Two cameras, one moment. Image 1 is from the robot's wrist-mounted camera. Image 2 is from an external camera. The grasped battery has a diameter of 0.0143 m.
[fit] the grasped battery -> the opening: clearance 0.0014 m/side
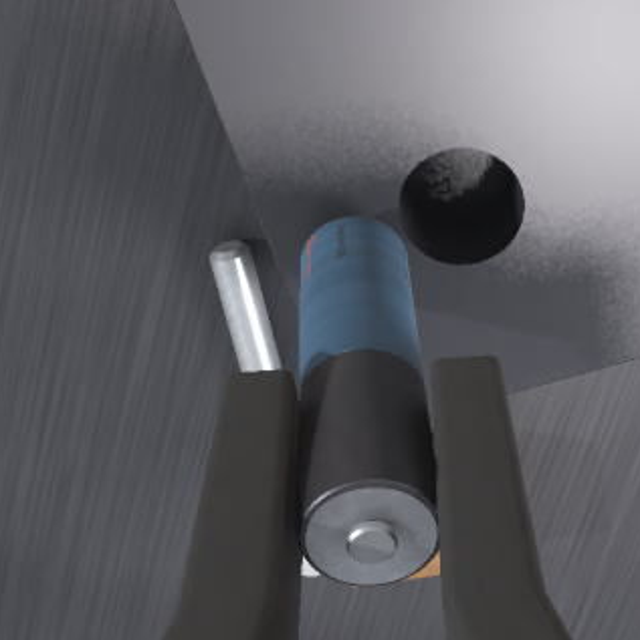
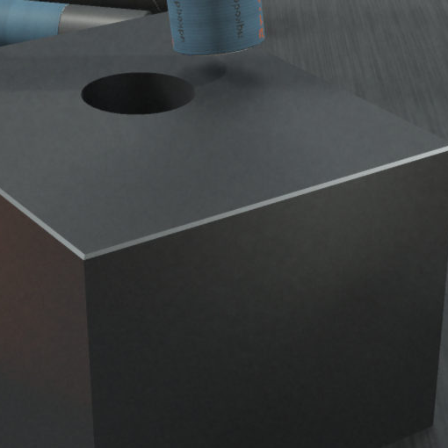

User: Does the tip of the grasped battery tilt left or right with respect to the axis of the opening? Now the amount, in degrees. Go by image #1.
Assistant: Left, 4.9°
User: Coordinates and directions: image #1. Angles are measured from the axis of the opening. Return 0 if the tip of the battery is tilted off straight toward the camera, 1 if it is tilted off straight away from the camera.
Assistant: 0
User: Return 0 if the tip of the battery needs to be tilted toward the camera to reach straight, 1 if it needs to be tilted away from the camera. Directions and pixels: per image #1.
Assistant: 1
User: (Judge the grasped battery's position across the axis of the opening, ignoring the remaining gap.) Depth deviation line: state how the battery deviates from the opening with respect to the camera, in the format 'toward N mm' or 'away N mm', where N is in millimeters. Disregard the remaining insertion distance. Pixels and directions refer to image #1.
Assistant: away 6.5 mm
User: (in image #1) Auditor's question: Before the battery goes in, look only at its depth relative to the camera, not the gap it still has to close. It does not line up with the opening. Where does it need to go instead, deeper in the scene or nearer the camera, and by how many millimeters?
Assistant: Nearer the camera, 6.5 mm
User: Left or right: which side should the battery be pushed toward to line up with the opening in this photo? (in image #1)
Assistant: right
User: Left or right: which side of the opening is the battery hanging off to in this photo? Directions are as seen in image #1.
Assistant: left
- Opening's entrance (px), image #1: (461, 207)
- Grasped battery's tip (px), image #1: (354, 260)
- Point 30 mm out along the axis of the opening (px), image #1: (470, 305)
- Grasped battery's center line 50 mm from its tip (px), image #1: (371, 537)
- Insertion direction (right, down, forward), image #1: [0.01, -0.34, 0.94]
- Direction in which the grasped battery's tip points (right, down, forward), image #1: [-0.07, -0.47, 0.88]
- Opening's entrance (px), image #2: (138, 92)
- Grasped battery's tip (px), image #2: (219, 45)
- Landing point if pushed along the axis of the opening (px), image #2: (219, 69)
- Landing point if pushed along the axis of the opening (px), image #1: (355, 249)
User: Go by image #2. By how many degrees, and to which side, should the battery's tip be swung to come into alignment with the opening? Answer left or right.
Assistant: 6.7 degrees, left
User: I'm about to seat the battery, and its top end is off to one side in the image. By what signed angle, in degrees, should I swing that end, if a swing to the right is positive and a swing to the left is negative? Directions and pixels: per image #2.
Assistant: 6.7°
